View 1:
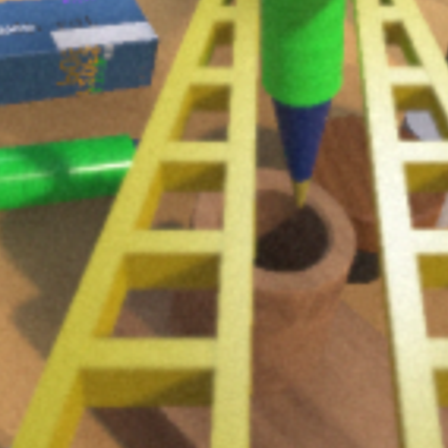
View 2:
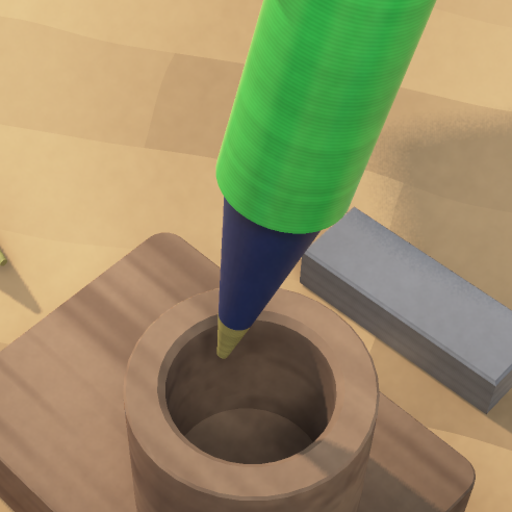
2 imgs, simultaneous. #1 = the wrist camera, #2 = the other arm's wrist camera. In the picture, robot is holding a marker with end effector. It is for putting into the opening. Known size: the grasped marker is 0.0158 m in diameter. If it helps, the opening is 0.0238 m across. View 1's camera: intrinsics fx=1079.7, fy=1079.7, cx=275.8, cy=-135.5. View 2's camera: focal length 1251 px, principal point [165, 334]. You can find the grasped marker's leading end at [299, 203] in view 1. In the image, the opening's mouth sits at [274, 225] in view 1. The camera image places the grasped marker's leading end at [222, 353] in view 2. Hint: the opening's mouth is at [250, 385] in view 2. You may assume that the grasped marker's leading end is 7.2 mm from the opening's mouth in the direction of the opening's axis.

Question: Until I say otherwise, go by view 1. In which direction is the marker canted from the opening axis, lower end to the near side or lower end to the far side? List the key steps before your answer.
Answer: If it were straight, the marker would be seen about 48° from end-on
It's seen about 44° from end-on
Its top leans 48 - 44 = 4° to the near side, so its lower end points to the far side
Answer: far side
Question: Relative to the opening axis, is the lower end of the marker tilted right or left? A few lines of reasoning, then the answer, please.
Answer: Lower end at [299, 203]
50 mm back along its center line: [302, 8]
If it were straight, that would be at [355, 5]
The difference has a component of 50.1 px left
At about 5.33 px/mm, that's 50.1 / 5.33 = 9.4 mm
Its top leans asin(9.4 / 50) = 11° that way, so its lower end points right
Answer: right
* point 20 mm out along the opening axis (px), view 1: [294, 152]
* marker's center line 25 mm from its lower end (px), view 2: [266, 229]
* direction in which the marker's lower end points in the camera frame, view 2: [-0.17, 0.60, 0.78]
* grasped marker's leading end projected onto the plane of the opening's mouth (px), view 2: [222, 382]
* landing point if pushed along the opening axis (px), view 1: [292, 229]
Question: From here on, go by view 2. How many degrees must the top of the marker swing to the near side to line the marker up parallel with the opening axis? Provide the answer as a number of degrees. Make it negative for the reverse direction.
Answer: +3
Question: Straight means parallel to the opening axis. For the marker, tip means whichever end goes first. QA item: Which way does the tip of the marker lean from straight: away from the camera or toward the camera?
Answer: The tip leans 3° toward the camera.
